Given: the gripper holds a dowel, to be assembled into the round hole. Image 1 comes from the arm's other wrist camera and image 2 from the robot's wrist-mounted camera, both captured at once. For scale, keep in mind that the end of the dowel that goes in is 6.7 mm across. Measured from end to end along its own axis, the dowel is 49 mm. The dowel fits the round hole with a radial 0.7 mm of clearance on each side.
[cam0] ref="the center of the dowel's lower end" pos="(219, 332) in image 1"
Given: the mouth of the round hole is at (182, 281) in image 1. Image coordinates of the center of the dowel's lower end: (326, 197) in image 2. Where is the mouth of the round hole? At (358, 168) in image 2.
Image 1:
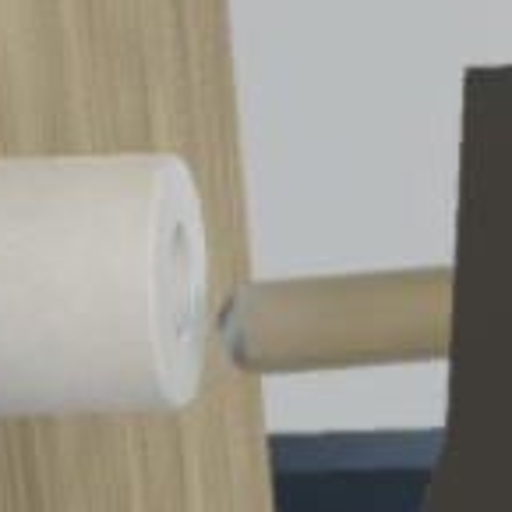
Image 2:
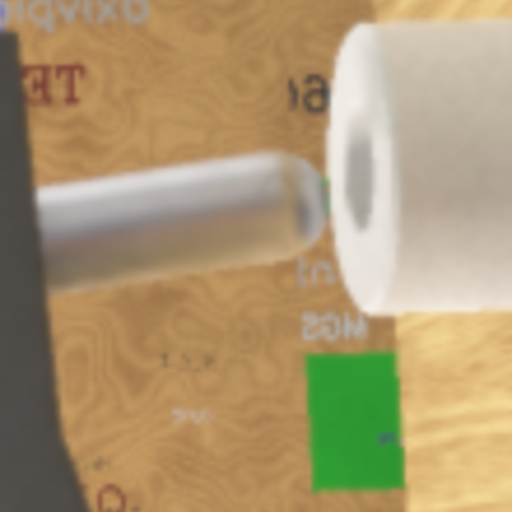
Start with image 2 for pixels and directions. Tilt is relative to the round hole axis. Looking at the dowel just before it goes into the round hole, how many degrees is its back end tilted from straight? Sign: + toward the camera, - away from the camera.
-5°
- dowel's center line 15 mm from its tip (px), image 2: (80, 236)
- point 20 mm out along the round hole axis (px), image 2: (34, 177)
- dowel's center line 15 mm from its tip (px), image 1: (427, 313)
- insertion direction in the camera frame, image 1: [-1.00, 0.03, -0.03]
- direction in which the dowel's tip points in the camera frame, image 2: [0.99, -0.16, -0.06]
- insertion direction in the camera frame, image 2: [1.00, -0.03, 0.03]
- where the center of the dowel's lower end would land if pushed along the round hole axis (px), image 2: (371, 195)
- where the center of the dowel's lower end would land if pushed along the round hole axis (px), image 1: (180, 333)
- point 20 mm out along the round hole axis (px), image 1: (465, 272)
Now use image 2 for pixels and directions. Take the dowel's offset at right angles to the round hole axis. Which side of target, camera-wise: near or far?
Near.
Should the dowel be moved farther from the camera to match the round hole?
Yes
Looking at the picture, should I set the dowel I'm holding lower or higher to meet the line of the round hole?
higher
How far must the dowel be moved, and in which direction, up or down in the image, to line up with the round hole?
1.7 mm up
